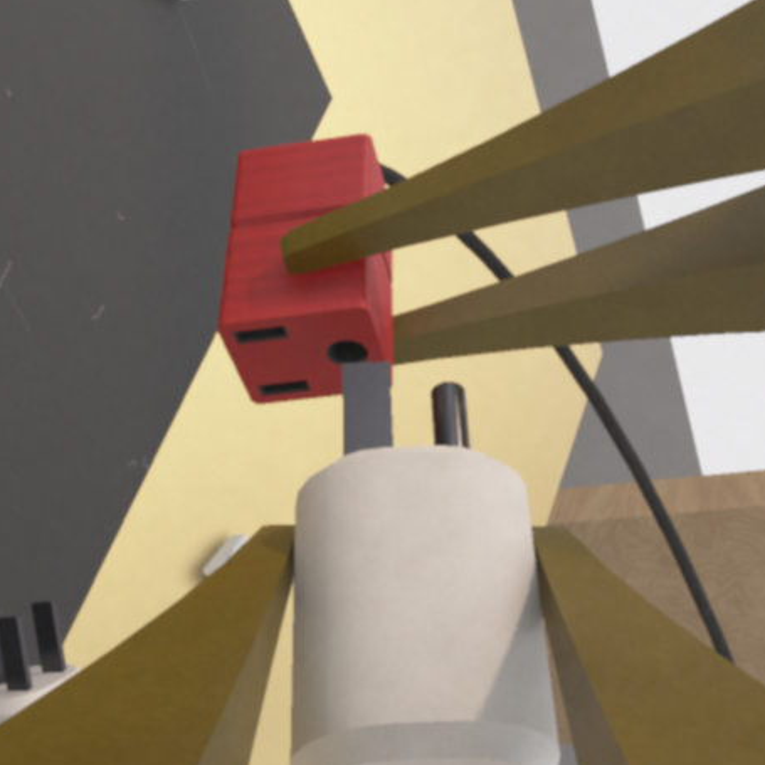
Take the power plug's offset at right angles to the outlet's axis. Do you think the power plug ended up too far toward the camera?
Yes
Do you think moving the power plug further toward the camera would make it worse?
Yes
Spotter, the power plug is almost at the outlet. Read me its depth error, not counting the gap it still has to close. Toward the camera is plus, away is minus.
+4 mm
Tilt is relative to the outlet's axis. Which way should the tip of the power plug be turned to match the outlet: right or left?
Right
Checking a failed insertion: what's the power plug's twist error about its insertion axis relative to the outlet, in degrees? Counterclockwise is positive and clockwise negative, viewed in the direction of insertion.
-10.3°
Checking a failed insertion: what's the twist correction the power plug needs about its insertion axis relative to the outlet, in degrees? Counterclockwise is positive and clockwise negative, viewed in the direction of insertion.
10.3°
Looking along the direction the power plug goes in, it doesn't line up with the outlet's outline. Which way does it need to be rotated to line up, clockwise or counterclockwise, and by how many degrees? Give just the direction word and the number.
counterclockwise 10.3
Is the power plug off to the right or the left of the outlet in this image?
The right
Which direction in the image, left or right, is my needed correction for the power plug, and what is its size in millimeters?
Left, 14 mm
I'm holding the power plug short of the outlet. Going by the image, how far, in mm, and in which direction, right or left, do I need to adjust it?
14 mm, left
